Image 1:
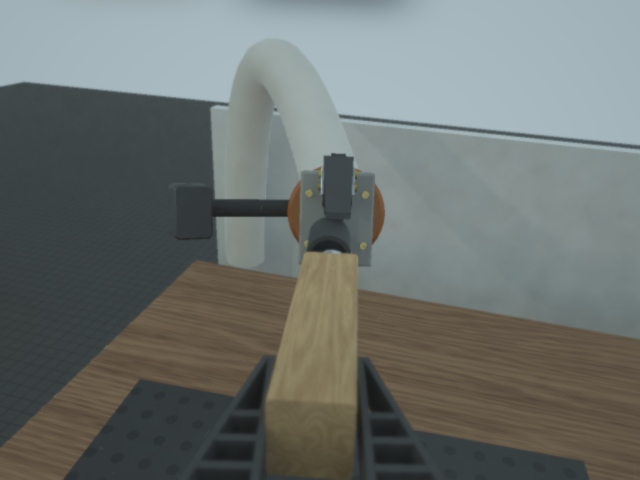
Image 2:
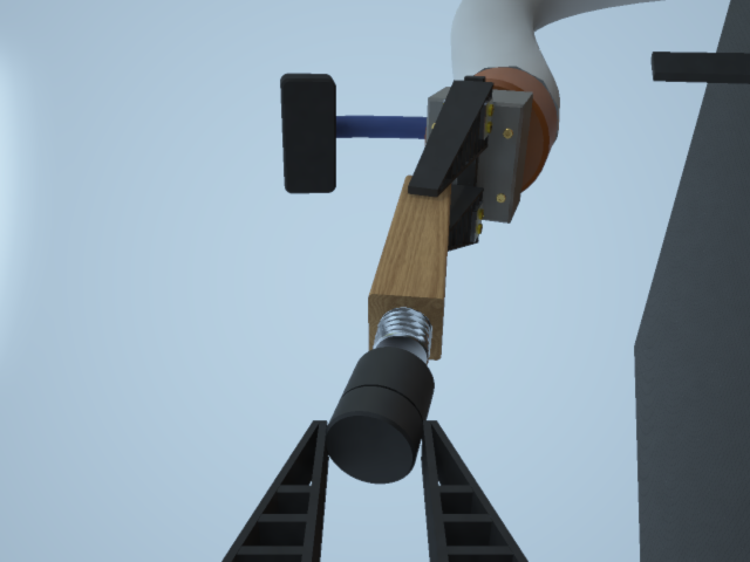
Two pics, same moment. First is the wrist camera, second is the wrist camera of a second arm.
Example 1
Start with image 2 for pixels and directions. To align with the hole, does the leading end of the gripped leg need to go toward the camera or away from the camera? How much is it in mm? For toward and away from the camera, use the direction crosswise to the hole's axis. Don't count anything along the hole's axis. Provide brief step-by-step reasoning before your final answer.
Image 2: tip at [400, 357], hole at [393, 381]
Image 1: tip at [331, 266], hole at [328, 256]
Let g be the gap along the axis, d the offset away from image 2's camera, and s the offset to the right in image 2
s ≈ -0.6 mm
In image 2 it looks 6.5 mm out along the axis: 0.64 g - 0.77 d = 6.5
In image 1 it looks 1.5 mm across the axis (right is positive): 0.96 d + 0.27 s = 1.5
Solving: g = 12.2 mm, d = 1.7 mm
Answer: Toward, 1.7 mm
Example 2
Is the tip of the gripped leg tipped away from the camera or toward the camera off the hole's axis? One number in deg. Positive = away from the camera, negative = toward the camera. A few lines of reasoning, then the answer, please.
Tip at [400, 357]
50 mm back along its center line: [415, 268]
If it were straight, that would be at [430, 274]
The difference has a component of 0.3 px toward the camera
At about 2.55 px/mm, that's 0.3 / 2.55 = 0.1 mm
Its back end leans asin(0.1 / 50) = 0° that way
Answer: 0
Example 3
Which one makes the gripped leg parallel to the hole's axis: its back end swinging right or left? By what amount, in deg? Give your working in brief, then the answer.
Tip at [400, 357]
50 mm back along its center line: [415, 268]
If it were straight, that would be at [430, 274]
The difference has a component of 16.5 px left
At about 2.92 px/mm, that's 16.5 / 2.92 = 5.7 mm
Its back end leans asin(5.7 / 50) = 7° that way, so its tip points right
Answer: Right, 7 degrees
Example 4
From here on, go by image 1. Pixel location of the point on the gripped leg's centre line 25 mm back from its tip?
[328, 288]
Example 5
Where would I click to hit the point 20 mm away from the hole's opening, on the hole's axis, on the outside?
[327, 276]
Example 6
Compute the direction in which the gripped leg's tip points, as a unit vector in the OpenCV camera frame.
[0.06, -0.29, 0.96]
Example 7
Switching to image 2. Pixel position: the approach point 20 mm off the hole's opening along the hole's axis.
[409, 338]
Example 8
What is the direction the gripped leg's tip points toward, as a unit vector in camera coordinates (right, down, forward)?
[-0.14, 0.50, -0.85]
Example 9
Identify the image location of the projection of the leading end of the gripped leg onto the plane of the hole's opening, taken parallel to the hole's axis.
[390, 385]
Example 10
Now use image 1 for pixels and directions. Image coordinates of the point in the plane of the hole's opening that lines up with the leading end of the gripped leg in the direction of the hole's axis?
[331, 254]
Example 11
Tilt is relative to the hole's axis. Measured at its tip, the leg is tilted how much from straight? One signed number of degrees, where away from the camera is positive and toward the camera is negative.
+6°
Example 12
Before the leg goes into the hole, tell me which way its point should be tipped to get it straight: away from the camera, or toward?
Toward
